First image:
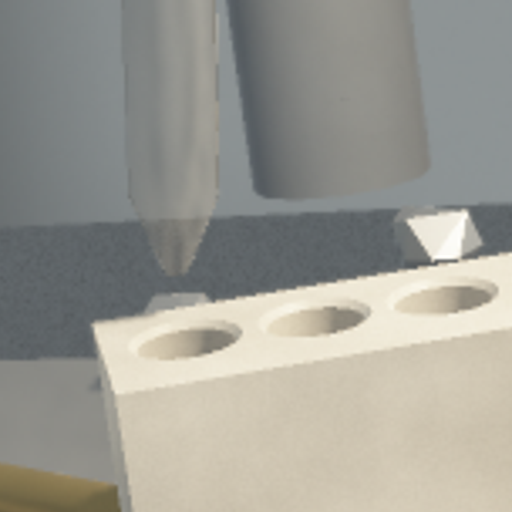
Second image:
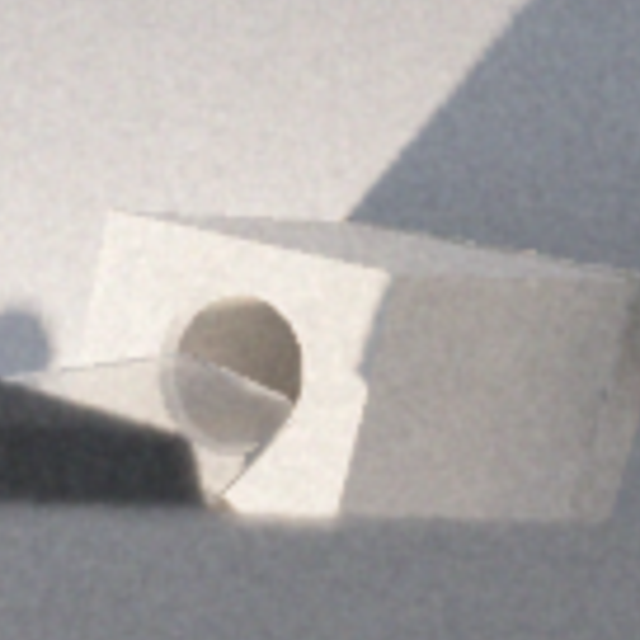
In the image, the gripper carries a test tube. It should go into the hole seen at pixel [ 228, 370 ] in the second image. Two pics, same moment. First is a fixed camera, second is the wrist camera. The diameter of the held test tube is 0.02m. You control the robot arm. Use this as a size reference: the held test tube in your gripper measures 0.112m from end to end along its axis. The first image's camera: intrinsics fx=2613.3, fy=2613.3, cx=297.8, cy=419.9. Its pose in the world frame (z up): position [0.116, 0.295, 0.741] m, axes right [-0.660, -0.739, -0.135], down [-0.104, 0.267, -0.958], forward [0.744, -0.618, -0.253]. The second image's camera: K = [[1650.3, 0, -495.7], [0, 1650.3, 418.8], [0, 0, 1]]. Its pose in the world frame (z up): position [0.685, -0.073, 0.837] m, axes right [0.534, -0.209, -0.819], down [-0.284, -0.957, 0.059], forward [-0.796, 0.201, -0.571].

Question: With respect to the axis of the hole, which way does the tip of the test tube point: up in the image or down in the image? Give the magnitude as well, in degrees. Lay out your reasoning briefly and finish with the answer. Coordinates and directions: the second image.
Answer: Tip at (278,413)
10 mm back along its center line: (224,422)
If it were straight, that would be at (227,415)
The difference has a component of 7.6 px down in the image
At about 7.77 px/mm, that's 7.6 / 7.77 = 1.0 mm
Its tail end leans asin(1.0 / 10) = 6° that way, so its tip points up in the image
Answer: 6° up
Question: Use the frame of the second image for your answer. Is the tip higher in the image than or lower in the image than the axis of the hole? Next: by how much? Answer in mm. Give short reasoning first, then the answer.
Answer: Tip at (278,413), hole at (228,370)
Gap along the axis ≈ 10.0 mm
Pushed straight in, it lands at (327,411)
Its miss has a component of 43.6 px down in the image
Scale that way ≈ 7.22 px/mm
Offset = 43.6 / 7.22 = 6.0 mm
Answer: 6.0 mm lower
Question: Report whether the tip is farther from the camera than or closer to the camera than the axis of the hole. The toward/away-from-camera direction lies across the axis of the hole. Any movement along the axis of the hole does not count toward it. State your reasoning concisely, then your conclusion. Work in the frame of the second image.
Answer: The second image: tip at (278,413), hole at (228,370)
The first image: tip at (175,272), hole at (185,339)
Let g be the gap along the axis, d the offset away from the second image's camera, and s the offset downward in the second image
s ≈ 6.0 mm
In the second image it looks -5.9 mm out along the axis: 0.62 g + 0.79 d - 0.02 s = -5.9
In the first image it looks 14.9 mm out along the axis: 0.94 g - 0.31 d + 0.12 s = 14.9
Solving: g = 10.1 mm, d = -15.2 mm
Answer: Closer
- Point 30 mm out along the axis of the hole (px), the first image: (166,206)
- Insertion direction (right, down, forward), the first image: [0.12, 0.92, 0.36]
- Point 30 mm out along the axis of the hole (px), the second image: (78,372)
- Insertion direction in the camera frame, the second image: [0.88, -0.03, 0.47]
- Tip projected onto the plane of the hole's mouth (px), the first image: (181,314)
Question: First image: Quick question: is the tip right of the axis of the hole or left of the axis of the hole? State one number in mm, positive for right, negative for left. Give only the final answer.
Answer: 0.0
